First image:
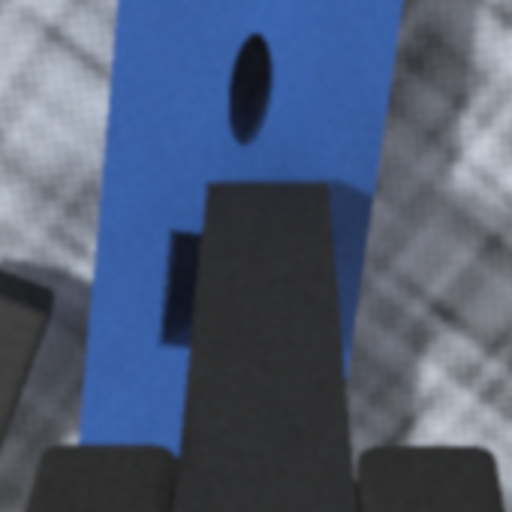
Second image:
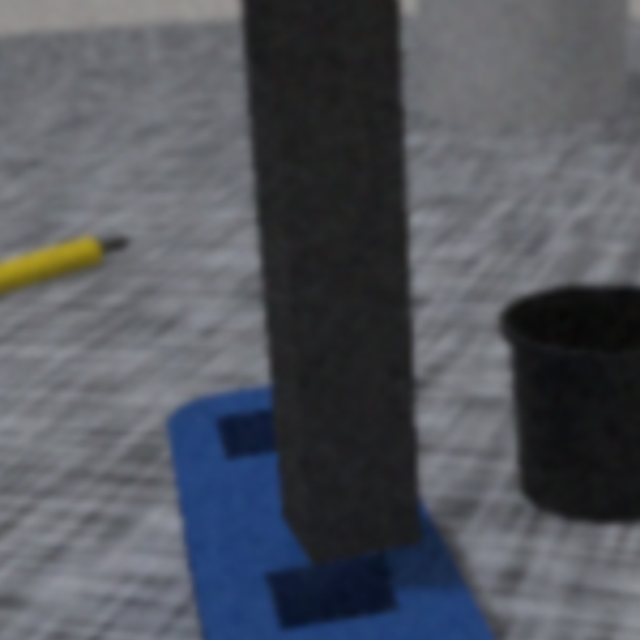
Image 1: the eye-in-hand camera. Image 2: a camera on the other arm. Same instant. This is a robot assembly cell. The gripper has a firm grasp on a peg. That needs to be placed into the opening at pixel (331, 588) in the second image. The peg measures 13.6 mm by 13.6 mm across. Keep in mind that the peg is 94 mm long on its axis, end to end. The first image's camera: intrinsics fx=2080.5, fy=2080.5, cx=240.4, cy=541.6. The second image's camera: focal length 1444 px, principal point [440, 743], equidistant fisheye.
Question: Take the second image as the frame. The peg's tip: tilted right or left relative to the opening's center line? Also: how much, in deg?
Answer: 1° left
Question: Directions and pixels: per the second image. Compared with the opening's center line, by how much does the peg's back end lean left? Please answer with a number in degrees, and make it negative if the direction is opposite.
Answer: -1
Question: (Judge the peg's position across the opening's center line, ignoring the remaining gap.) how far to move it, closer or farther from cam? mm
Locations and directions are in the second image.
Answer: closer, 8.7 mm
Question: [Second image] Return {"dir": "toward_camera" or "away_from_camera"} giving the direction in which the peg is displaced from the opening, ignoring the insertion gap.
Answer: {"dir": "away_from_camera"}
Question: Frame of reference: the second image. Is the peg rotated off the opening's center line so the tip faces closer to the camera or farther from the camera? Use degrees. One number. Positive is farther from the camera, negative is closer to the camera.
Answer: -1
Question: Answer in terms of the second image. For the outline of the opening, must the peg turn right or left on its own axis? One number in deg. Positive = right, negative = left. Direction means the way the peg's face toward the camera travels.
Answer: -7
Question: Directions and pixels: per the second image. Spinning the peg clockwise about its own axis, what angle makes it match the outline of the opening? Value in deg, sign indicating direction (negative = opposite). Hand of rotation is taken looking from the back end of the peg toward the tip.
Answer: 7
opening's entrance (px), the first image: [226, 296]
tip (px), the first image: [267, 240]
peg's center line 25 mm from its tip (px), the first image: [267, 313]
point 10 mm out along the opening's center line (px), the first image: [222, 326]
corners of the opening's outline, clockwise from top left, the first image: [172, 231], [293, 246], [278, 359], [160, 345]
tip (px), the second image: [350, 530]
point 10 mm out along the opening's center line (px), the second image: [324, 514]
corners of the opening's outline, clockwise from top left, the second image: [265, 570], [378, 552], [402, 608], [281, 629]
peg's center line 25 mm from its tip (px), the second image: [337, 337]
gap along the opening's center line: 3.0 mm
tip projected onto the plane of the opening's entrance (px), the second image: [352, 551]
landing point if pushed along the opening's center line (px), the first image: [268, 232]
